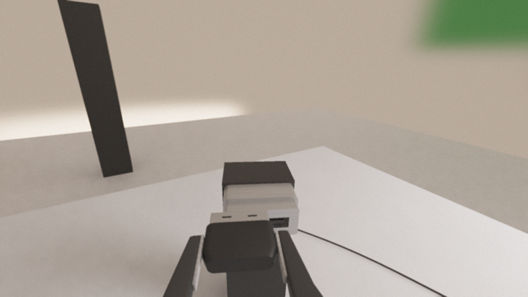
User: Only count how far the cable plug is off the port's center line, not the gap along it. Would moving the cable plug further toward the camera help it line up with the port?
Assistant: No
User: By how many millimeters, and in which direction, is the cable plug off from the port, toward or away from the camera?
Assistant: 9.4 mm toward the camera
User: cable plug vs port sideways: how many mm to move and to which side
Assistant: 13.6 mm, right
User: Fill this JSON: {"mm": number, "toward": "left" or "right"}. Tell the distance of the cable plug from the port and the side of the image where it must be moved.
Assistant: {"mm": 13.6, "toward": "right"}
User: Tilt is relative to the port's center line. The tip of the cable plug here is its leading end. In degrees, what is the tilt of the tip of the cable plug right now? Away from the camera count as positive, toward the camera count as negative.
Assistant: -4°
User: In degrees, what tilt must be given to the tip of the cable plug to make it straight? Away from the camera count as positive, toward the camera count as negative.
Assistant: +4°
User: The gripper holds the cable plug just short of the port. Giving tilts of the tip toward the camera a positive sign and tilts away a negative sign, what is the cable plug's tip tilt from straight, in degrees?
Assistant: +4°
